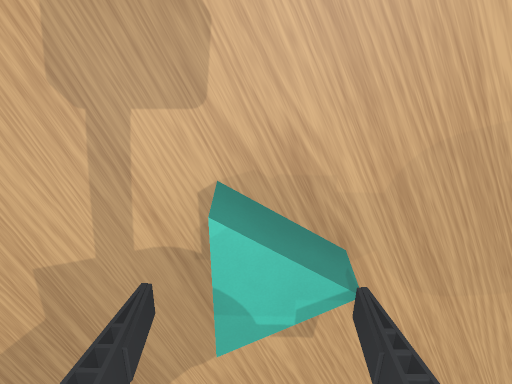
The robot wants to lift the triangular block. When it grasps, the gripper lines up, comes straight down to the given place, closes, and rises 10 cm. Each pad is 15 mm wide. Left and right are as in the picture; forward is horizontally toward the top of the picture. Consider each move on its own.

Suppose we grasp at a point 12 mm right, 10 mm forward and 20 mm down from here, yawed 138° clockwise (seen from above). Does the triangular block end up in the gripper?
No

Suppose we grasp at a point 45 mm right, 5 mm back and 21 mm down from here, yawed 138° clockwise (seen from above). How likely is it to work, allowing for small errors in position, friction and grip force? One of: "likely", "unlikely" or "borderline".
unlikely
